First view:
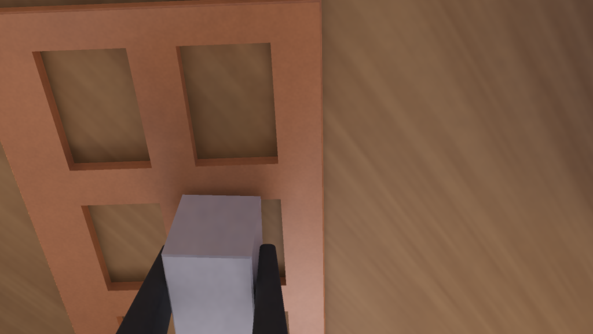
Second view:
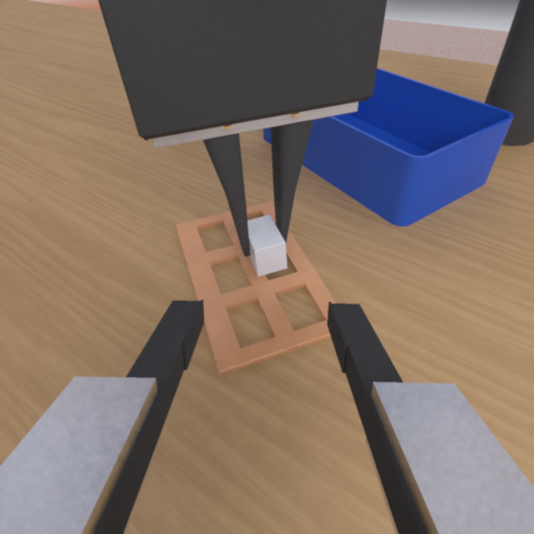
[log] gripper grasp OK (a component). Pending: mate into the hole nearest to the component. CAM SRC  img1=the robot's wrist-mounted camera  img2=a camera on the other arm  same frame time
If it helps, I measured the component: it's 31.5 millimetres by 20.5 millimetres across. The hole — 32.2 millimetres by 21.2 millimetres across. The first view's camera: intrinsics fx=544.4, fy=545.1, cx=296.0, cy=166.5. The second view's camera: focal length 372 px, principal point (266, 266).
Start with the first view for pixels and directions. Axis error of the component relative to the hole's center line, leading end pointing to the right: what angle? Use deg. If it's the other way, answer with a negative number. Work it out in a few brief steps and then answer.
Leading end at (225, 240)
20 mm back along its center line: (214, 293)
If it were straight, that would be at (217, 294)
The difference has a component of 3.2 px to the left
At about 4.08 px/mm, that's 3.2 / 4.08 = 0.8 mm
Its back end leans asin(0.8 / 20) = 2° that way, so its leading end points to the right
Answer: +2
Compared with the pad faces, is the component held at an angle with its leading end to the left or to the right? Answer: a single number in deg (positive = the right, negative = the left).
+2
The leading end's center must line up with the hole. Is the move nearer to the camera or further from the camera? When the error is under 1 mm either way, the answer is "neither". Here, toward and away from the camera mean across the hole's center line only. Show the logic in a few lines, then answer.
The first view: leading end at (225, 240), hole at (246, 245)
The second view: leading end at (265, 257), hole at (274, 260)
Let g be the gap along the axis, d the offset away from the first view's camera, and s the offset to the right in the first view
s ≈ -5.8 mm
In the first view it looks -1.0 mm out along the axis: 0.67 g + 0.75 d + 0.02 s = -1.0
In the second view it looks 2.3 mm out along the axis: 0.72 g - 0.69 d + 0.09 s = 2.3
Solving: g = 1.5 mm, d = -2.5 mm
Answer: further
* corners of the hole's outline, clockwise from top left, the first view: (201, 201), (280, 199), (286, 285), (215, 287)
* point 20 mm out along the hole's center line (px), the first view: (240, 299)
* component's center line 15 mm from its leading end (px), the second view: (263, 241)
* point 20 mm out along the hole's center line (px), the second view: (273, 238)
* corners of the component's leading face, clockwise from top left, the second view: (246, 247), (272, 240), (286, 268), (258, 276)
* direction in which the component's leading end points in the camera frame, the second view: [0.08, 0.70, 0.71]
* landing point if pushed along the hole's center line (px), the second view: (265, 259)
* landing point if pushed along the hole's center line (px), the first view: (226, 236)
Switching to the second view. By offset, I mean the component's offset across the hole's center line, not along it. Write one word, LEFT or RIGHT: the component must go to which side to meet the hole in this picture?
RIGHT
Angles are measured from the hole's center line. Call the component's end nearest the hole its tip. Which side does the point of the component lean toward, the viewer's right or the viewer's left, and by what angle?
The viewer's right, 2°
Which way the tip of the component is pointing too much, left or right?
It points too much to the right.
